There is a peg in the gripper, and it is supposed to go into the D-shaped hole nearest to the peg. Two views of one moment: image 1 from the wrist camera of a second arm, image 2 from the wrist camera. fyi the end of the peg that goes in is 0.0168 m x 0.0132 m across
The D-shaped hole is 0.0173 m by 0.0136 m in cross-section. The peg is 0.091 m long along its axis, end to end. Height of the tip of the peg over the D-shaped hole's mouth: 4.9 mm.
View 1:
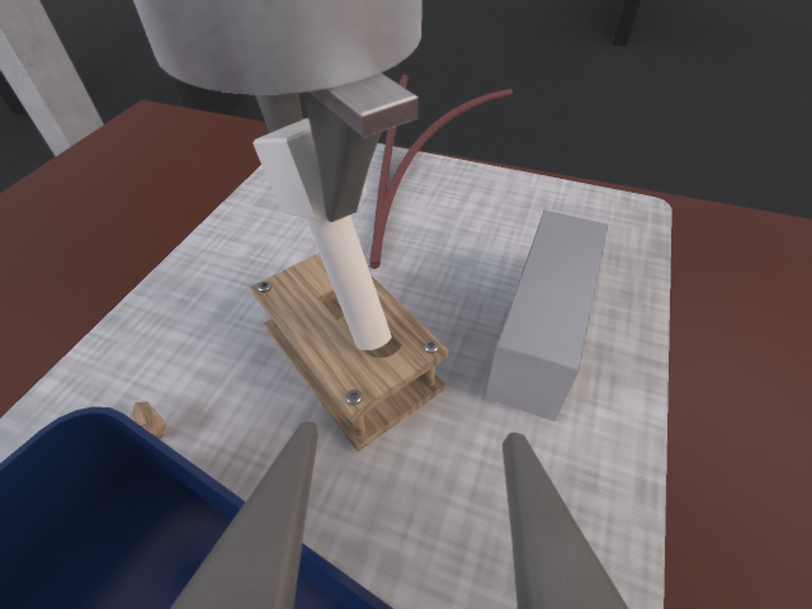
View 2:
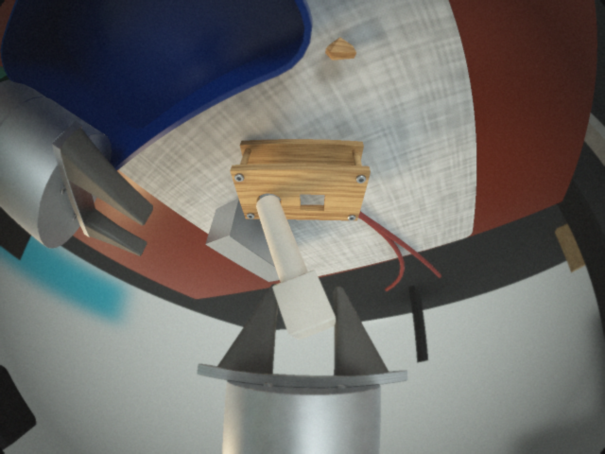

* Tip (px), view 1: (373, 338)
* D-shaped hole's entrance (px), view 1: (381, 340)
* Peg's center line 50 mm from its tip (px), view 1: (336, 236)
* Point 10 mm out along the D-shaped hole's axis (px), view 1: (380, 326)
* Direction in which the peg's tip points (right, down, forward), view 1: [0.26, 0.82, 0.51]
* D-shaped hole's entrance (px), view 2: (269, 202)
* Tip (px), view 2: (267, 204)
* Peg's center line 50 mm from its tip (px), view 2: (289, 264)
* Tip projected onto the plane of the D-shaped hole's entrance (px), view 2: (268, 199)
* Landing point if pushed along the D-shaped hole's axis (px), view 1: (374, 344)
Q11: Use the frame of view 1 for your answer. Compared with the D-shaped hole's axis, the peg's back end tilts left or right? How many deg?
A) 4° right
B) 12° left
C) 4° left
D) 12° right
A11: B
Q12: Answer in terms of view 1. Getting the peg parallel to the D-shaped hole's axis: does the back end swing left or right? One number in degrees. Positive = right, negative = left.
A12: 12
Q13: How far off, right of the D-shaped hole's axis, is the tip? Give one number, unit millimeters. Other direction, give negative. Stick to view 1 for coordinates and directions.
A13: -3
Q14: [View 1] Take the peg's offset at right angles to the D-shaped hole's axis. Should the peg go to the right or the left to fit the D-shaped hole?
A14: It should go to the right.
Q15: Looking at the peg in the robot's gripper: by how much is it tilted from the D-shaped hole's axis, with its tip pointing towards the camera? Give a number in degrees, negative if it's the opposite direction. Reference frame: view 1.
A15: 18
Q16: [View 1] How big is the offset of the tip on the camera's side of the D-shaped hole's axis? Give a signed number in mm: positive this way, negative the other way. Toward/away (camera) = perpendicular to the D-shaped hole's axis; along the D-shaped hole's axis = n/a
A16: 2
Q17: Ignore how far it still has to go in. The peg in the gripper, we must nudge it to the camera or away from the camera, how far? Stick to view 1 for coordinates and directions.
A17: Away from the camera, 2 mm.
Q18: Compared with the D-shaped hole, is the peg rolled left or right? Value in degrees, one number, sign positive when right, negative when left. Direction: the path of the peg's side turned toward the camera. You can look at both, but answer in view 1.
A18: 9
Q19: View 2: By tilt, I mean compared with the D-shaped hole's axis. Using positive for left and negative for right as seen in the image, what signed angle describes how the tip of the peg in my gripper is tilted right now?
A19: 21°
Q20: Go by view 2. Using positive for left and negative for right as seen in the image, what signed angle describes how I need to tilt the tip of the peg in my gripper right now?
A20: -21°
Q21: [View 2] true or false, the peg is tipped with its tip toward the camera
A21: false
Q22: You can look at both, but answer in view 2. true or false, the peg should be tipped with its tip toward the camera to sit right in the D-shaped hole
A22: true
